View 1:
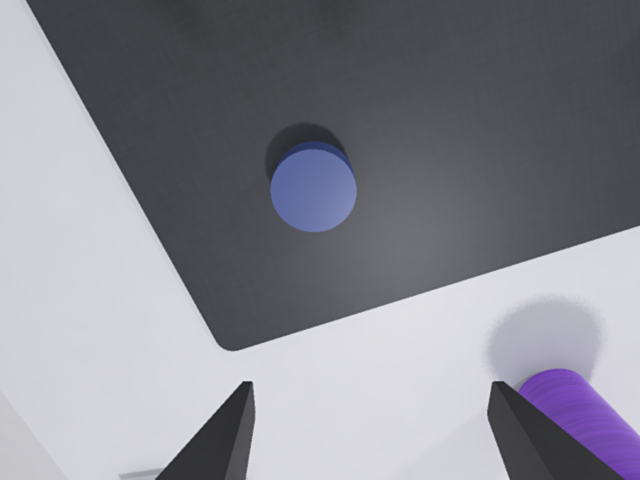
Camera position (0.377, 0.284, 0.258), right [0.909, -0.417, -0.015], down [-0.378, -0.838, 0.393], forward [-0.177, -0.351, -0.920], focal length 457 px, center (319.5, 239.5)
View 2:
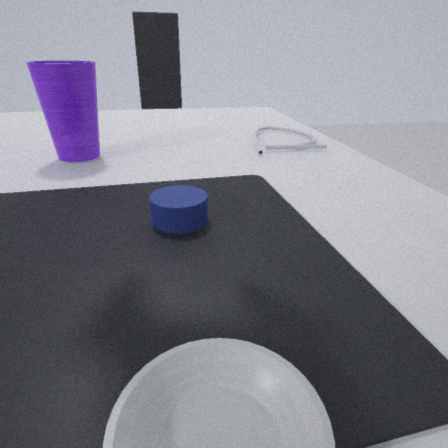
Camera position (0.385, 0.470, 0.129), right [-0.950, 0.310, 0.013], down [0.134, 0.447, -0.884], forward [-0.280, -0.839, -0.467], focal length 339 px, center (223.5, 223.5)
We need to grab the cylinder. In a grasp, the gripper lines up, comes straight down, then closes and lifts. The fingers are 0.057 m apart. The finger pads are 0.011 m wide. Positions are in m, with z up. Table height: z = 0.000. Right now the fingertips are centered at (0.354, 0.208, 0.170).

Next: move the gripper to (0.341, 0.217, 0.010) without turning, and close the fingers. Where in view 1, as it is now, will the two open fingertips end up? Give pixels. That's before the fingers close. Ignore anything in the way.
(267, 192) and (368, 191)

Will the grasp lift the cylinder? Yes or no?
Yes

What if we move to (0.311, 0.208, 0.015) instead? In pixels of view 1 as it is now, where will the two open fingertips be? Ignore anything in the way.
(228, 228) and (327, 228)

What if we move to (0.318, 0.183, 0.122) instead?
(220, 384) and (372, 384)
